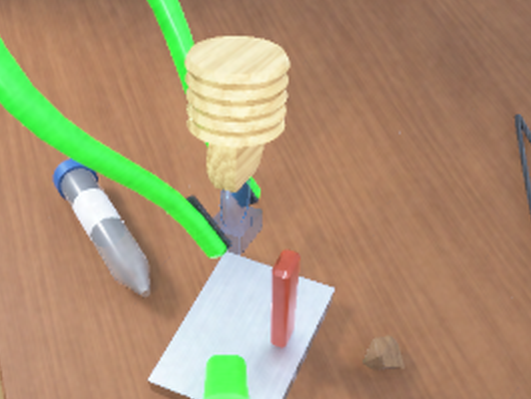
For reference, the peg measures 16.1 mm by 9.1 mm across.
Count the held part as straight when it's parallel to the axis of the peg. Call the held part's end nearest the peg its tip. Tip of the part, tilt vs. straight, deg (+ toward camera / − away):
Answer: 14°
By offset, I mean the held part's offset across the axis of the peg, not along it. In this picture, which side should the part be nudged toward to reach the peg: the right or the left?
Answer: It should be nudged toward the right.
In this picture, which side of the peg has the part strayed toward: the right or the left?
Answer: It has strayed toward the left.
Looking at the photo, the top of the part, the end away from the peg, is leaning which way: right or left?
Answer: right
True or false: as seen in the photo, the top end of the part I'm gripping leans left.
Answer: False
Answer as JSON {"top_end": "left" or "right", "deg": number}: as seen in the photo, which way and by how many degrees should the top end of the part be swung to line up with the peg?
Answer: {"top_end": "left", "deg": 3}
